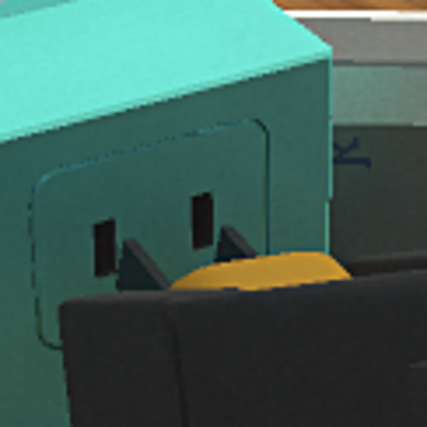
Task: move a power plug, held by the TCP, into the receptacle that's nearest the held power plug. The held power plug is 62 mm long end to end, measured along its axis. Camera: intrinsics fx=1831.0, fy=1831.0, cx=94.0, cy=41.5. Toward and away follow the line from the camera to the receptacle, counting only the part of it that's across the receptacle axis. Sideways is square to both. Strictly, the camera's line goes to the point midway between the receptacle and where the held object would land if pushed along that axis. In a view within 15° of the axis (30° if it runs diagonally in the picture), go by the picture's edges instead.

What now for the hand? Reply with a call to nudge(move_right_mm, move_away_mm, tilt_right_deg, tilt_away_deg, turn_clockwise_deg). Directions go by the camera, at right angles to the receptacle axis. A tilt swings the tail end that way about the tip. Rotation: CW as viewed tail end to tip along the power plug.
nudge(-0.1, 0.1, 2, -3, -10)
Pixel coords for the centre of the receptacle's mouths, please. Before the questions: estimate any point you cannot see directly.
(154,234)
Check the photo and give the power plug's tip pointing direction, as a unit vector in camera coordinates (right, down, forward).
[-0.42, -0.45, 0.79]
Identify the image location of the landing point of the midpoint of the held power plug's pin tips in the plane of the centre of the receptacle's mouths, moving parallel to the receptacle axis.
(154,233)
